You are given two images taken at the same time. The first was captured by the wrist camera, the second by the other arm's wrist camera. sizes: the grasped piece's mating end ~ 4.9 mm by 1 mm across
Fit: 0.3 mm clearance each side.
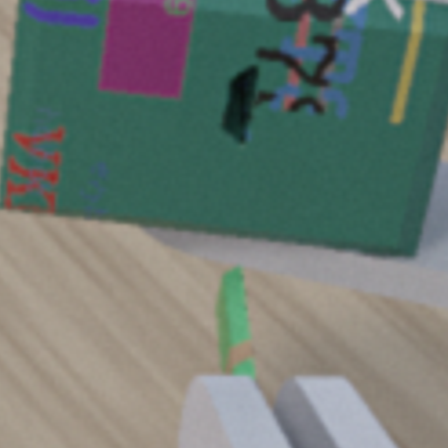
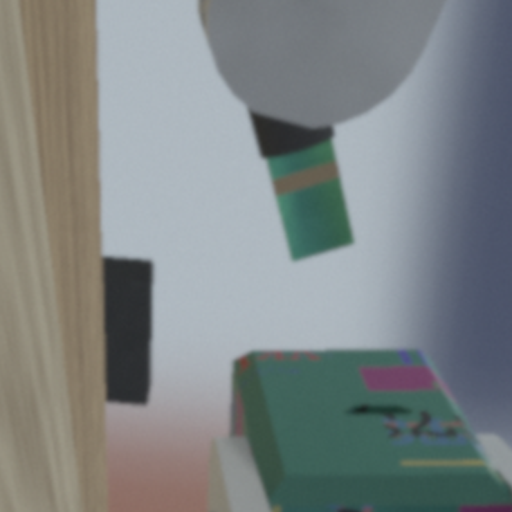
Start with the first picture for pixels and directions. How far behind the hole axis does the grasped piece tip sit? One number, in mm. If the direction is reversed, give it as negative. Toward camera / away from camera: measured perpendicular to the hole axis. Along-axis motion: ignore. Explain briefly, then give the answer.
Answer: The first picture: tip at [226, 290], hole at [239, 105]
The second picture: tip at [322, 250], hole at [376, 409]
Let g be the gap along the axis, d the offset away from the first picture's camera, and s the offset to the right in the first picture
s ≈ -0.6 mm
In the first picture it looks 10.8 mm out along the axis: 0.45 g + 0.89 d = 10.8
In the second picture it looks 11.7 mm out along the axis: 0.91 g - 0.15 d - 0.38 s = 11.7
Solving: g = 13.5 mm, d = 5.3 mm
=> 5.3
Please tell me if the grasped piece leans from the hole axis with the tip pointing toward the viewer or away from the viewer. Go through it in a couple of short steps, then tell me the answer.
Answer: If it were straight, the grasped piece would be seen about 32° from end-on
It's seen about 50° from end-on
Its rear end leans 50 - 32 = 18° away from the viewer, so its tip points toward the viewer
=> toward
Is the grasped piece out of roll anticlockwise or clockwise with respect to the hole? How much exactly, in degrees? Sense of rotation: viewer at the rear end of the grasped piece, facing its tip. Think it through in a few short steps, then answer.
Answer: Across its tip, its midline runs from [218, 290] to [235, 290]
Matched to the hole, that would run from [218, 290] to [235, 291]
So it's rolled about 1° anticlockwise
=> anticlockwise, 1°
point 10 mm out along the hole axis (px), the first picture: [239, 183]
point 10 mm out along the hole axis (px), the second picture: [388, 292]
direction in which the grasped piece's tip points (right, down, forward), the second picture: [0.30, 0.78, 0.55]
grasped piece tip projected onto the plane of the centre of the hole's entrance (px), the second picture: [311, 410]
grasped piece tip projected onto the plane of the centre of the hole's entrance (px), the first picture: [228, 180]
